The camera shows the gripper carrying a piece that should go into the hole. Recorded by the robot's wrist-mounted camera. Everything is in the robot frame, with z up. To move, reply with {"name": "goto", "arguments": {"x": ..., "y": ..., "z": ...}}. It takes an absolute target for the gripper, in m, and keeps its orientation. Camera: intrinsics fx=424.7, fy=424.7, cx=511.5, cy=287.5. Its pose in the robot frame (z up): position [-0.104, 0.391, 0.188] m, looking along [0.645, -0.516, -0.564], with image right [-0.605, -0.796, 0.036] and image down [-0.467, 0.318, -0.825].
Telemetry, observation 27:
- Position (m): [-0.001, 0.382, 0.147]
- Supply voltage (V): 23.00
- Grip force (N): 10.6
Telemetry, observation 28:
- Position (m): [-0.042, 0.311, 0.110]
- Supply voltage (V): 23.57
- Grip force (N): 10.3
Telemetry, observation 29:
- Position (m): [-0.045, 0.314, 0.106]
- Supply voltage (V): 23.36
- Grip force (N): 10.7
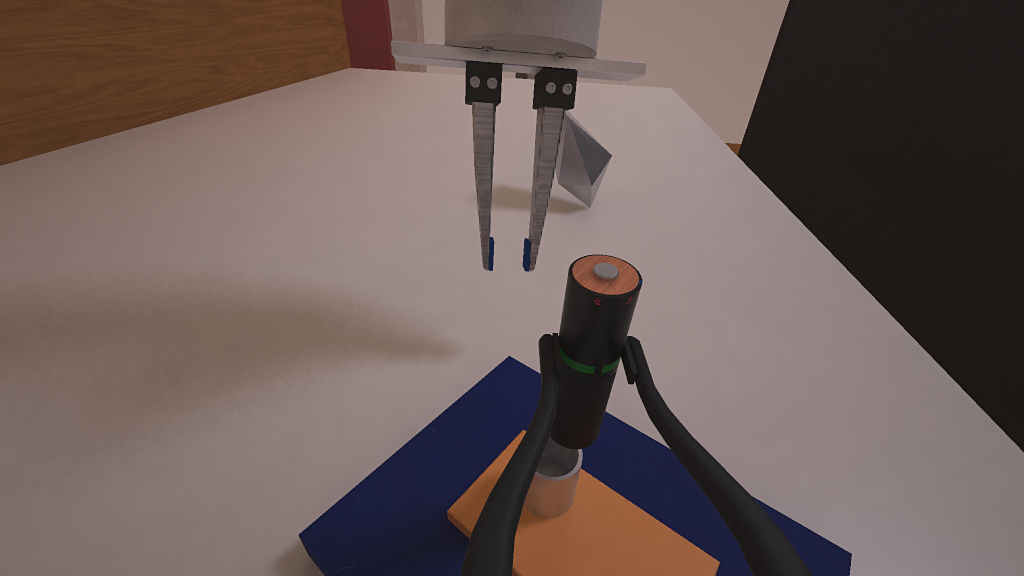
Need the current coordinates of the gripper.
[-0.045, 0.314, 0.106]
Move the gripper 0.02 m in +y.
{"name": "goto", "arguments": {"x": -0.045, "y": 0.334, "z": 0.106}}
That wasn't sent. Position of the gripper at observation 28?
[-0.042, 0.311, 0.110]
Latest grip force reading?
10.7 N
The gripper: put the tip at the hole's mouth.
{"name": "goto", "arguments": {"x": -0.040, "y": 0.317, "z": 0.088}}
